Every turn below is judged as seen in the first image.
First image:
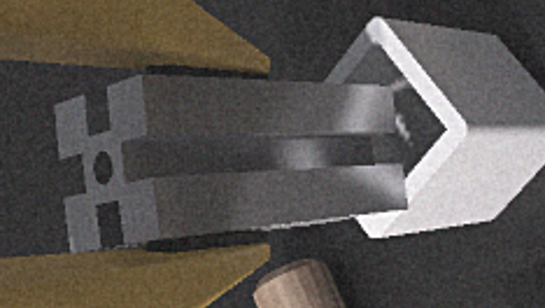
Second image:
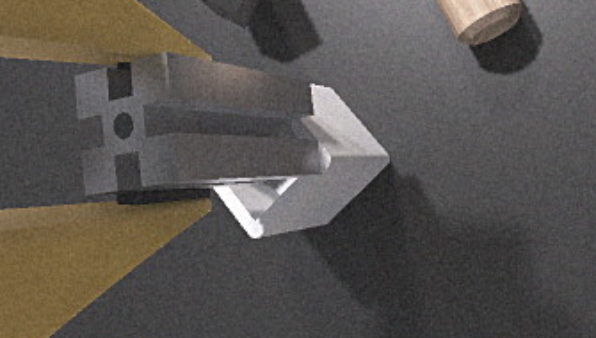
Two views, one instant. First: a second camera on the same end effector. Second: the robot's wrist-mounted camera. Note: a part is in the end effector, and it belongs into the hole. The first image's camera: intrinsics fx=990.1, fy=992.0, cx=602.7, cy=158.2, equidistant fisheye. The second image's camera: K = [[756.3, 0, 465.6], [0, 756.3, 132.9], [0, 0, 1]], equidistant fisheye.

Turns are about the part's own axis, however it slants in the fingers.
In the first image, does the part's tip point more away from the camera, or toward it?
away
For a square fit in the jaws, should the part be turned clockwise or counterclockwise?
clockwise
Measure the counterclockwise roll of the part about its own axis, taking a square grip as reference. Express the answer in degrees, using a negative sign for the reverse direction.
9
